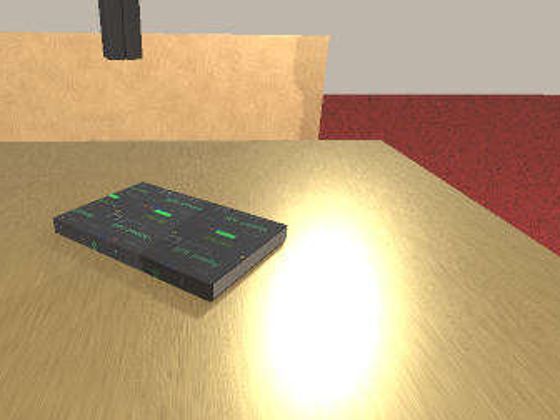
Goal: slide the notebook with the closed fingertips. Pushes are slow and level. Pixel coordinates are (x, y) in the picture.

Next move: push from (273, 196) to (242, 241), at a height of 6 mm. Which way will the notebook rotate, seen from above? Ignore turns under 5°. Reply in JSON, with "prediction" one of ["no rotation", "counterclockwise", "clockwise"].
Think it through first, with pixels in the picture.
In the picture, it goes mostly down.
The center of mass is at (169, 228).
The push's line passes right of the center of mass.
Pushing down, right of the center of mass, turns it clockwise.
Answer: {"prediction": "clockwise"}
